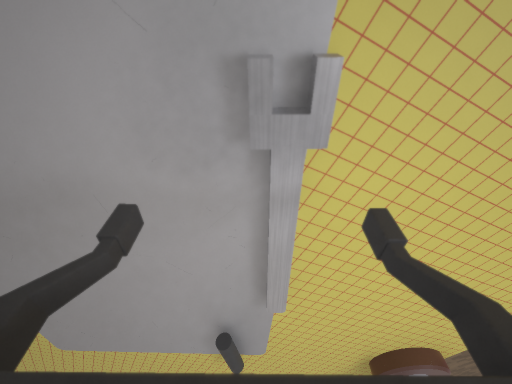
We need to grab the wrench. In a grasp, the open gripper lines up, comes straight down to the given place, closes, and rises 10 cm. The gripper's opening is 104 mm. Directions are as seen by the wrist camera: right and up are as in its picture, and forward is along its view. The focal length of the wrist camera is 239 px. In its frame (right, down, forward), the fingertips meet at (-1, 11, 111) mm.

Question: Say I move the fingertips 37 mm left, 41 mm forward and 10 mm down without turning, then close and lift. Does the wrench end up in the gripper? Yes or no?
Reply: No
